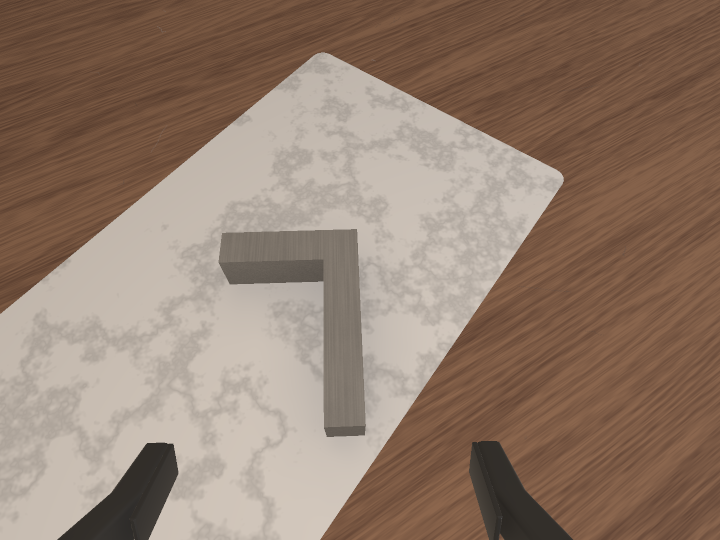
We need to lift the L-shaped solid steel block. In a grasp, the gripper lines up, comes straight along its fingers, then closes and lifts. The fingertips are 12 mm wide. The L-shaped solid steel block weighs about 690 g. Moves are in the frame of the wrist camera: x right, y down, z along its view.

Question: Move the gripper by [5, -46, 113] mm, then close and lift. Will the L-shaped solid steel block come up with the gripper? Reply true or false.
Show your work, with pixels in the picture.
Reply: Open fingertips: [263, 296] and [431, 296]
Their height above the table: 14 mm
Way in: clear.
The fingers overlap it by 27 mm from their tips.
Width at the pads: 19 mm
Once gripped, the pads press on it head-on.
Weight: about 690 g
Center of mass: [318, 301]
The pads can hold that.
Answer: true

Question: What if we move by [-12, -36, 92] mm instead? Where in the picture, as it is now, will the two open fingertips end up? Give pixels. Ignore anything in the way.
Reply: [223, 318] and [406, 317]

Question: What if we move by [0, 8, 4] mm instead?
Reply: [181, 477] and [467, 475]
